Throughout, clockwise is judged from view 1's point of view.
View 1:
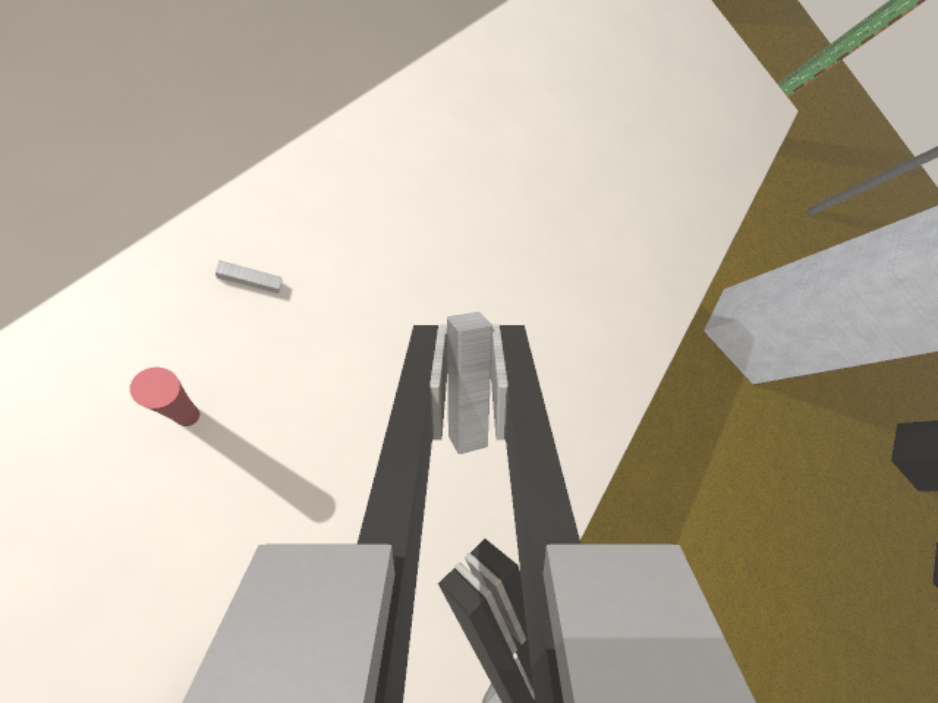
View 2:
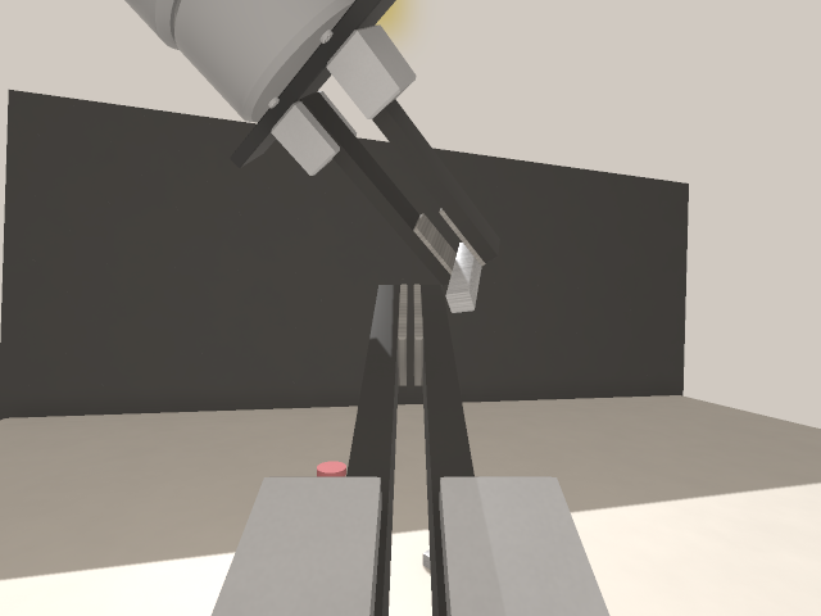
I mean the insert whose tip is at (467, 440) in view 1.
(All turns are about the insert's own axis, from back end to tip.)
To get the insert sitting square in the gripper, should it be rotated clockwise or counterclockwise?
Clockwise
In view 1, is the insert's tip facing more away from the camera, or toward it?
Away
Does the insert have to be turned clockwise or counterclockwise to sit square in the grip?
Clockwise
